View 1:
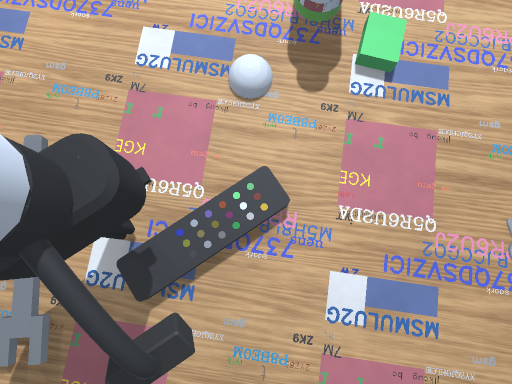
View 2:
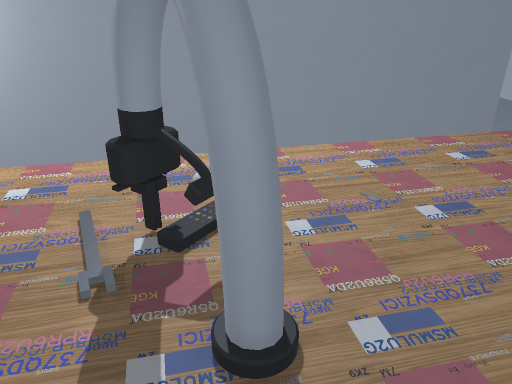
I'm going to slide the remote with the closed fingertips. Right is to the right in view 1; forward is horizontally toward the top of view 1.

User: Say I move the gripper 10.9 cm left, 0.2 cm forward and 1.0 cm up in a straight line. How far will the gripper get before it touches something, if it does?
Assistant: All the way
